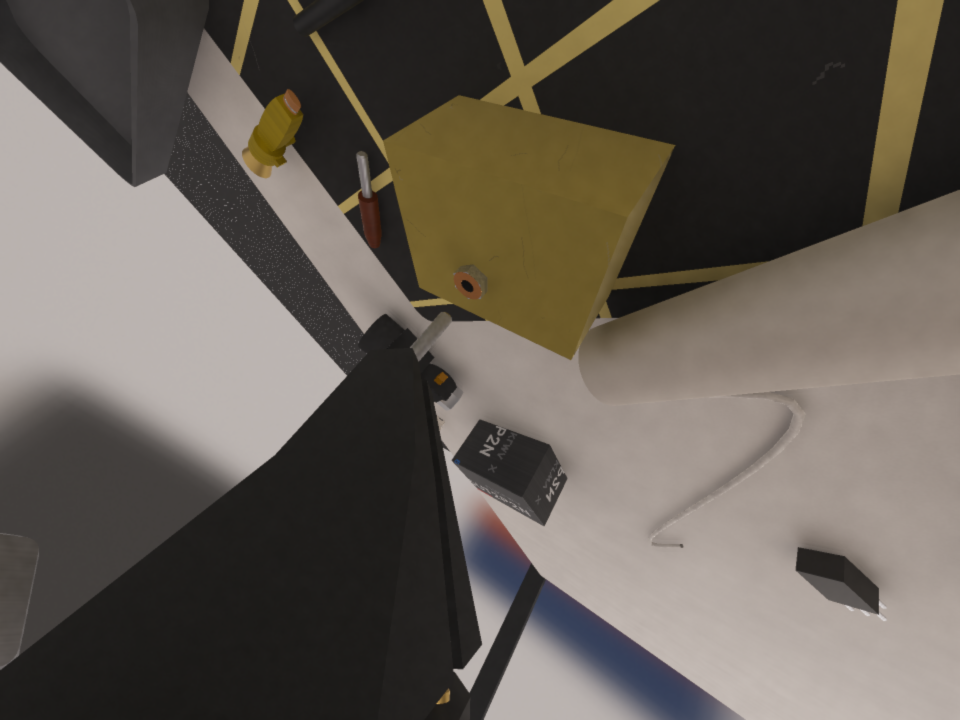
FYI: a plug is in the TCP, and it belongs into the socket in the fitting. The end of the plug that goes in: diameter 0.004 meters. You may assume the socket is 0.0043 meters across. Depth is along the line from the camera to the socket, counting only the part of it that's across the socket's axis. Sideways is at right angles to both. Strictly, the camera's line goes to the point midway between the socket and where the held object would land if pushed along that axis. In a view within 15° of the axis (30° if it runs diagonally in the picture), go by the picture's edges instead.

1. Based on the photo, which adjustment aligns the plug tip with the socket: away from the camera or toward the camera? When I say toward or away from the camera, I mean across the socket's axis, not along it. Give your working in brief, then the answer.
Leading end at (447, 316), socket at (467, 286)
Gap along the axis ≈ 10.4 mm
Pushed straight in, it lands at (468, 292)
Its miss has a component of 4.1 px away from the camera
Scale that way ≈ 2.01 px/mm
Offset = 4.1 / 2.01 = 2.0 mm
Final answer: toward

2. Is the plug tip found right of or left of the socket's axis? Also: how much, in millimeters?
1.5 mm right
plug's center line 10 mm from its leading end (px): (425, 341)
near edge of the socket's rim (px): (470, 282)
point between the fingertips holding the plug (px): (404, 369)
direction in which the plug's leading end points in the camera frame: [0.53, -0.73, 0.42]
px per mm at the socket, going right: 3.6
